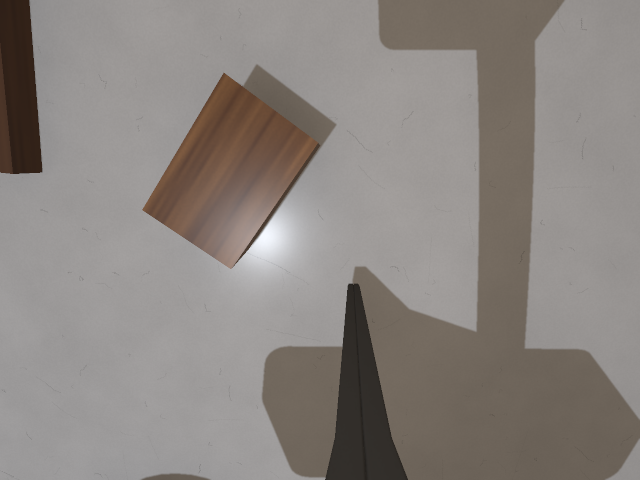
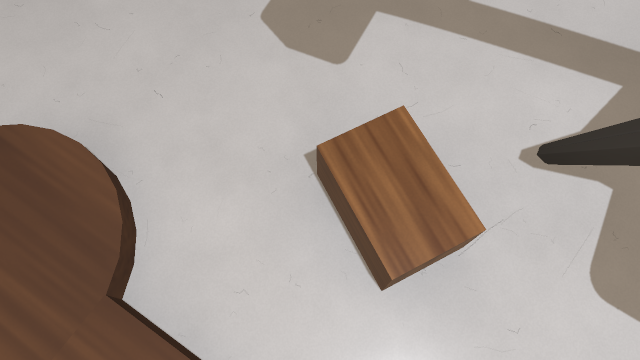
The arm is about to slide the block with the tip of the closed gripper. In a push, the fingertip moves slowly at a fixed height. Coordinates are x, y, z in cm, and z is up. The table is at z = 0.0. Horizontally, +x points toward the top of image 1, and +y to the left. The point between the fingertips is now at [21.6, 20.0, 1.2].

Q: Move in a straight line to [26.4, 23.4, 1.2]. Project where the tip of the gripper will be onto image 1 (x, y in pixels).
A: [266, 167]

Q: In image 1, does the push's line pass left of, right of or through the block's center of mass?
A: Right of it

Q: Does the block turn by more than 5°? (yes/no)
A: yes
